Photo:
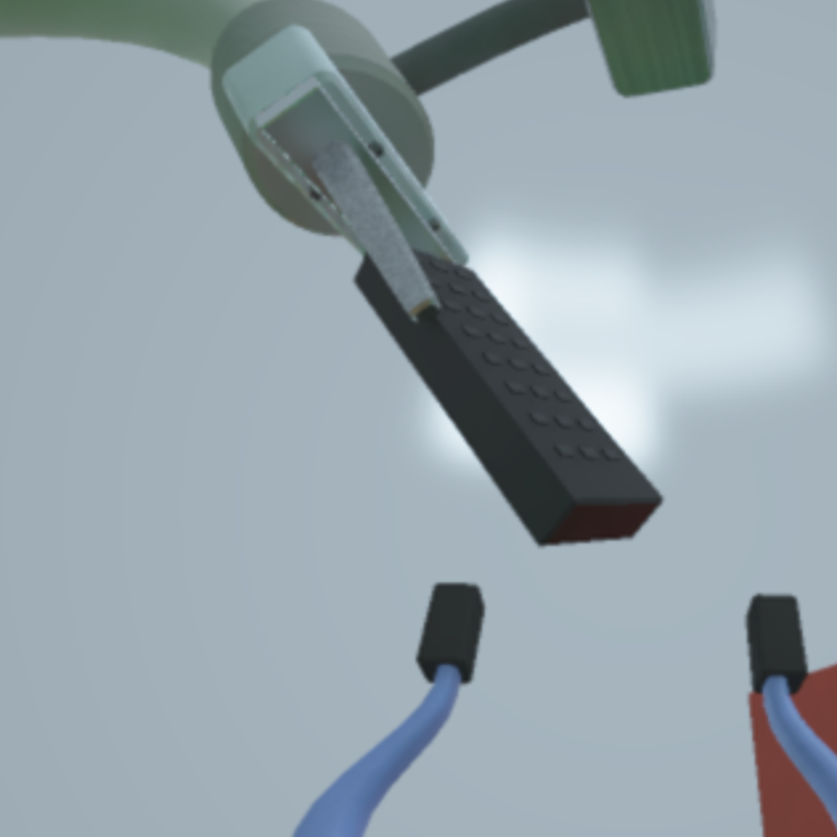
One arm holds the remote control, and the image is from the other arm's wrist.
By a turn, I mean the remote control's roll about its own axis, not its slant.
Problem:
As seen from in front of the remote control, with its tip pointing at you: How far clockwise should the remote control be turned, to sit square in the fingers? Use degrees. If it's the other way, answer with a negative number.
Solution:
27.6
